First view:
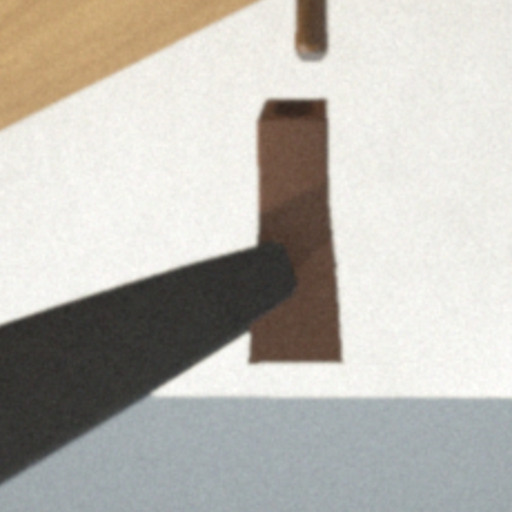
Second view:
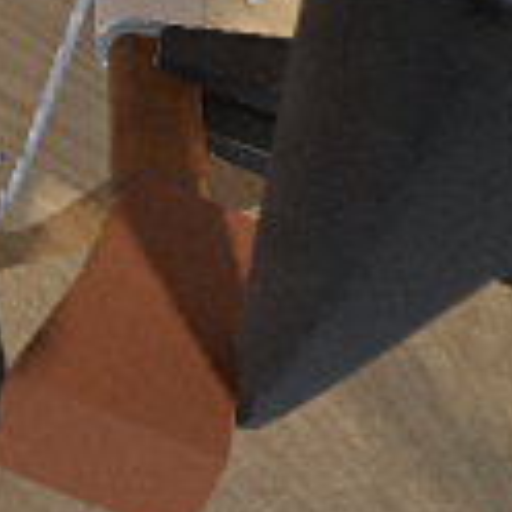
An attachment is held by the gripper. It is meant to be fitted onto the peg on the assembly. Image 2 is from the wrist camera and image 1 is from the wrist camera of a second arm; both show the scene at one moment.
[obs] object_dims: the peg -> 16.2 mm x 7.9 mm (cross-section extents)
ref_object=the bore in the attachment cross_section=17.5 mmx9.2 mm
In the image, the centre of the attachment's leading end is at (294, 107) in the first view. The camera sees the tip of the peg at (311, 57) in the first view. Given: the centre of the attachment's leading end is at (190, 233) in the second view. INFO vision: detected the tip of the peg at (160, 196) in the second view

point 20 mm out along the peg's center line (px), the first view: (311, 148)
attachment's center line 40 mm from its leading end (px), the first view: (297, 294)
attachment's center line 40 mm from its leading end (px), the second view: (113, 425)
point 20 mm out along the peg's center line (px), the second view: (165, 287)
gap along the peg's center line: 11.6 mm
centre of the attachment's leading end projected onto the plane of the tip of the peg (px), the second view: (186, 182)
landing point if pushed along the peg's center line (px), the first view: (294, 55)
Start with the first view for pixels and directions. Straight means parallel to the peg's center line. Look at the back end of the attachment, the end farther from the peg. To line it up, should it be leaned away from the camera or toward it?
Toward it
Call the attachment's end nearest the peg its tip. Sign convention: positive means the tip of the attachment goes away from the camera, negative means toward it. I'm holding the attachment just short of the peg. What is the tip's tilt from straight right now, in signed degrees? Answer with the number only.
-17.8
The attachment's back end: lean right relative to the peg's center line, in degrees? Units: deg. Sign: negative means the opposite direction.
1.2
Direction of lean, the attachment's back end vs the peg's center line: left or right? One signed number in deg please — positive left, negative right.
-1.2
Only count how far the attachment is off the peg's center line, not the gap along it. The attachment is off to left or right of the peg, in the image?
Left
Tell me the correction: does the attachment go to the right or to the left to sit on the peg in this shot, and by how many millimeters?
To the right, 3.8 millimeters
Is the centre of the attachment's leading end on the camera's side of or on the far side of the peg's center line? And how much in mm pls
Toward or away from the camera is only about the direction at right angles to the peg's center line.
camera's side, 3.0 mm
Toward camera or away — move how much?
3.0 mm away from the camera.
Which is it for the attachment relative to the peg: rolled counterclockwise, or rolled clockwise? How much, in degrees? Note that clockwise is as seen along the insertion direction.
counterclockwise, 0.9°
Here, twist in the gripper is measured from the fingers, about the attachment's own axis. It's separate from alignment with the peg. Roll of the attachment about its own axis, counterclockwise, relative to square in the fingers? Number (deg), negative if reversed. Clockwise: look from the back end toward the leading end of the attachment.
-15.7
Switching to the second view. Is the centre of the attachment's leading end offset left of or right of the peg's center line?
right
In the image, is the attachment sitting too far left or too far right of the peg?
Right
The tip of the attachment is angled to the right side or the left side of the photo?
It is angled to the right side.
